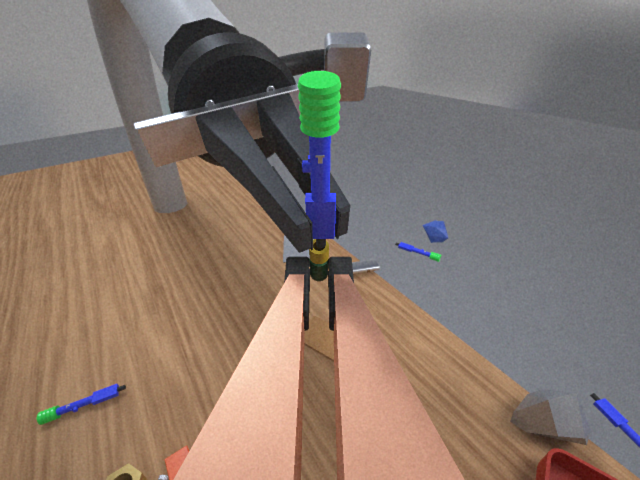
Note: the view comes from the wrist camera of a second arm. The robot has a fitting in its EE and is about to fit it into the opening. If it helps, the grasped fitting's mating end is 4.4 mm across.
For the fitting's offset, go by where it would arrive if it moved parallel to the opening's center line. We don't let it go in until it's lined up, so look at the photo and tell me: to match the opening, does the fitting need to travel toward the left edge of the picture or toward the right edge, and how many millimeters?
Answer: Toward the left edge, 1 mm

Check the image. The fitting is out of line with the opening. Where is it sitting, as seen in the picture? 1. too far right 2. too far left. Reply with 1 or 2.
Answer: 1

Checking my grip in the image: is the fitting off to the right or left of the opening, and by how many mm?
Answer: Right, 1 mm

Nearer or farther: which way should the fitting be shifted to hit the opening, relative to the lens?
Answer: Nearer
